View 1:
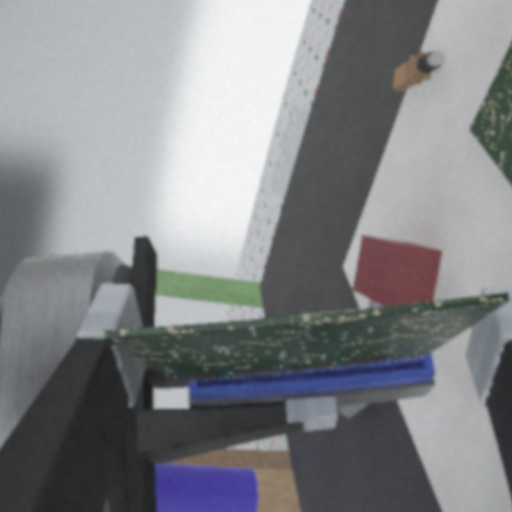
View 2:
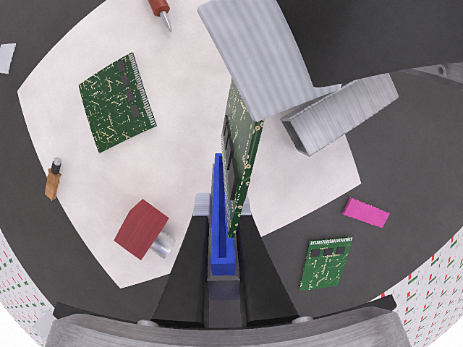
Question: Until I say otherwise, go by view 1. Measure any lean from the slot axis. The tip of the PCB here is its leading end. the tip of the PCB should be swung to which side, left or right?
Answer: right
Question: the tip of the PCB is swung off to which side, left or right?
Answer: left
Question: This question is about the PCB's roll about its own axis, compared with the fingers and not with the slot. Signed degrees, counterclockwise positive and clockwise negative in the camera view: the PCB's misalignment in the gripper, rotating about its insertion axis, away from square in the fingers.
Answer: 6°
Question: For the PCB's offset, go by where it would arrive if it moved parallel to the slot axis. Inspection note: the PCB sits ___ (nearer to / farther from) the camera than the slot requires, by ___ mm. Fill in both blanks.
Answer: Nearer to, 1.9 mm
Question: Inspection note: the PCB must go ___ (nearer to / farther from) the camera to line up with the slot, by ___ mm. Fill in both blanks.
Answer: Farther from, 1.9 mm
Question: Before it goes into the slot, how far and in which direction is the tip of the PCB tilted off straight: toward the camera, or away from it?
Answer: 9° away from the camera
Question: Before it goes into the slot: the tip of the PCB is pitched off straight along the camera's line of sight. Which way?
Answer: Away from the lens
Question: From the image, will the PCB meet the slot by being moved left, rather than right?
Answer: No
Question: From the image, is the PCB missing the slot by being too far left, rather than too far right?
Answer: Yes
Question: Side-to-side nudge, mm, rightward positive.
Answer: 3.2 mm
